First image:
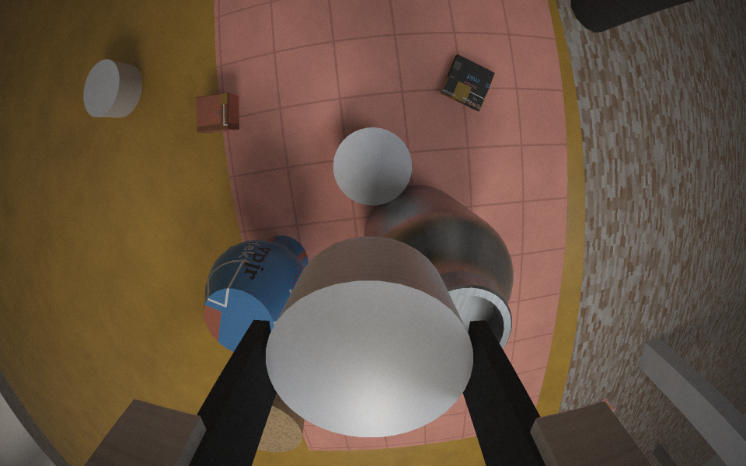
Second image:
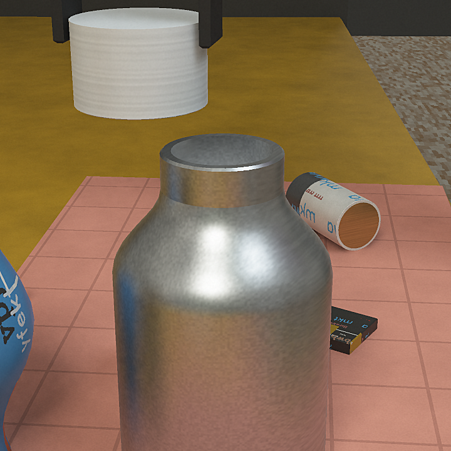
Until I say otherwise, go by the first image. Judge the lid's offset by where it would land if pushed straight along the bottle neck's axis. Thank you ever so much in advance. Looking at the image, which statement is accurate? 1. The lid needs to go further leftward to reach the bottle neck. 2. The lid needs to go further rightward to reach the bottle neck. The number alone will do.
2

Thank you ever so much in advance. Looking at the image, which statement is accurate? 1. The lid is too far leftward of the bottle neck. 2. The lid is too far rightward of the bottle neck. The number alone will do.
1

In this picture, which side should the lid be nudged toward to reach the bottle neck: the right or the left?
It should be nudged toward the right.

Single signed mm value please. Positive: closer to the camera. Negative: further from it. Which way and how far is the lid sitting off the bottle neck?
27

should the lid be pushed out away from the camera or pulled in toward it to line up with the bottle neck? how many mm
pushed out away from the camera, 27 mm

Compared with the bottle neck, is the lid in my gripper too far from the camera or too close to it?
It's too close to the camera.
